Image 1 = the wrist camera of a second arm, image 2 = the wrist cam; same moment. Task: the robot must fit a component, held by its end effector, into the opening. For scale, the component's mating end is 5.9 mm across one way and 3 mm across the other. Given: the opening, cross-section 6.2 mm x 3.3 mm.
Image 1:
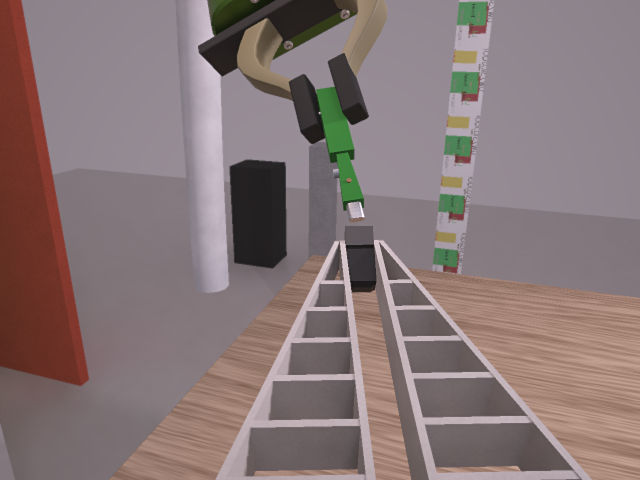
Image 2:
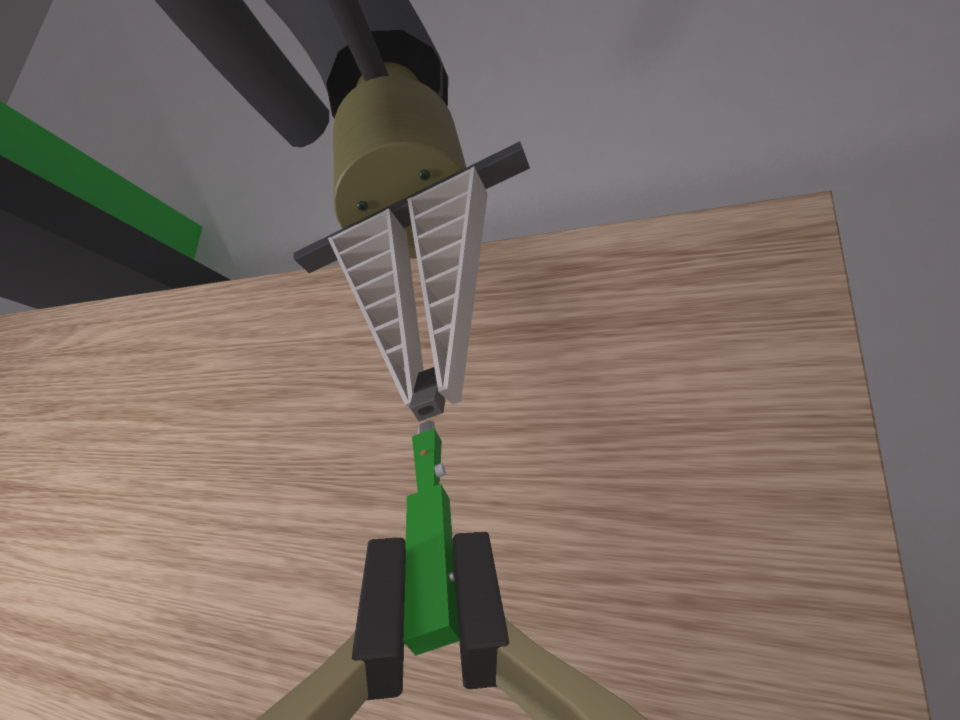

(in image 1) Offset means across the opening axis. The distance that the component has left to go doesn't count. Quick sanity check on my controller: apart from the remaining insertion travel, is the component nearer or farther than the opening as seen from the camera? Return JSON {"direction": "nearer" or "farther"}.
{"direction": "farther"}
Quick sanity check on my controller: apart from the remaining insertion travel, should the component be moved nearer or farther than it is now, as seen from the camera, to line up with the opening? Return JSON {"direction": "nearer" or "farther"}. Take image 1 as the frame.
{"direction": "nearer"}
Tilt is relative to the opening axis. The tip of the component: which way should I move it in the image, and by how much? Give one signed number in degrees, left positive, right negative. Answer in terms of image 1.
8.3°
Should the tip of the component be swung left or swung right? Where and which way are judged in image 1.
It should be swung left.
